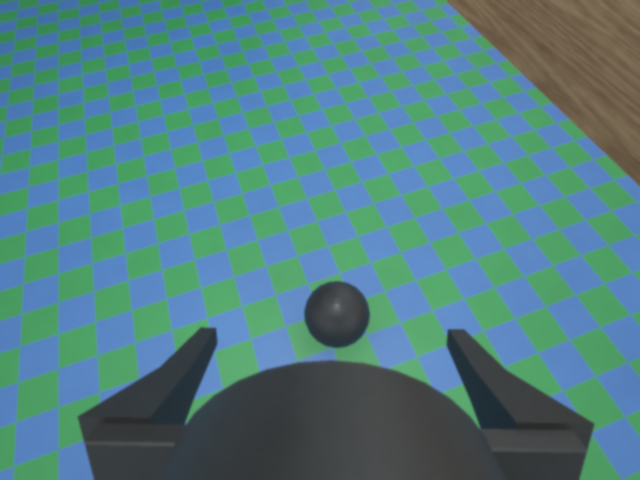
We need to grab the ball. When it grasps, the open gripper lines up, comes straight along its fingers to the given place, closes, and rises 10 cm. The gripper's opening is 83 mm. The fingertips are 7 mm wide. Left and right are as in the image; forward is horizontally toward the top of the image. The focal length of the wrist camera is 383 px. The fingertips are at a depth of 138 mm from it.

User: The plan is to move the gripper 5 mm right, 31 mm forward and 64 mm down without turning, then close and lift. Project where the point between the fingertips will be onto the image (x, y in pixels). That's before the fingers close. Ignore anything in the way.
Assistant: (338, 315)

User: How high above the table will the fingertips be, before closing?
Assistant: 15 mm

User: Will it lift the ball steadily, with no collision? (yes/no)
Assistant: yes

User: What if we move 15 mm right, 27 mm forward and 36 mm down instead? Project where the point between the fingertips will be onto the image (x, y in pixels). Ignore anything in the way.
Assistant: (361, 302)

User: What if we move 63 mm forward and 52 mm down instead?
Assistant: (329, 254)

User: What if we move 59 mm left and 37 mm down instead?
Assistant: (199, 362)
